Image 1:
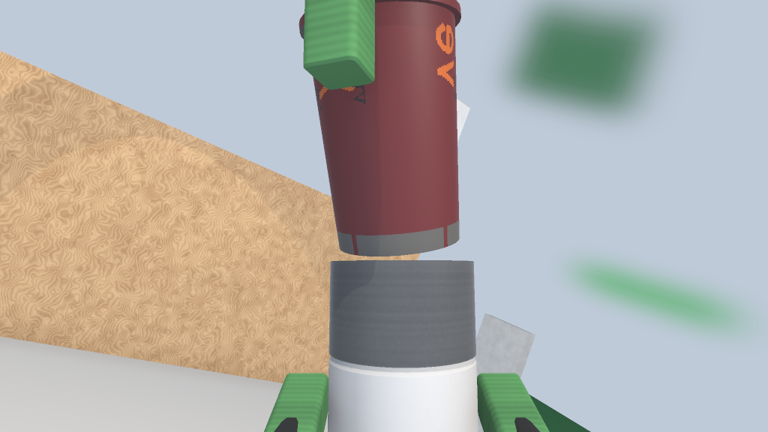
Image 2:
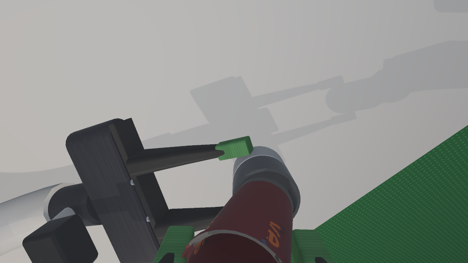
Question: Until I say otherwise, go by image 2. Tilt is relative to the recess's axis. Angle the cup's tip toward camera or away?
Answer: toward
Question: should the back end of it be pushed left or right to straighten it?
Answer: right
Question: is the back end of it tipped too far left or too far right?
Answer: left
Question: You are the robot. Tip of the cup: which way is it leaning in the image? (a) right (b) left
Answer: a
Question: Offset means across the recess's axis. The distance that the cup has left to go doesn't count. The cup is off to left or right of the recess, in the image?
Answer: Left
